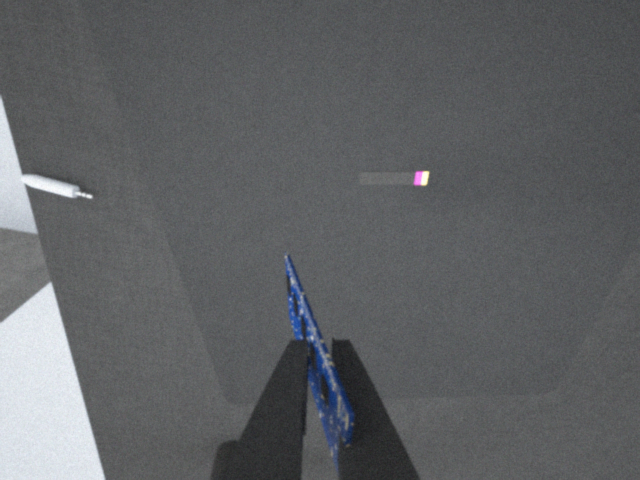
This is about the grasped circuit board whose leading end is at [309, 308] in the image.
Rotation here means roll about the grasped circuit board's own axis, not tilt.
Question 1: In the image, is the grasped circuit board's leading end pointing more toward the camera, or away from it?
Toward

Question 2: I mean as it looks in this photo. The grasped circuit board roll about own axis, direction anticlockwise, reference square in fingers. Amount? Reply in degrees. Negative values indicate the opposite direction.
17
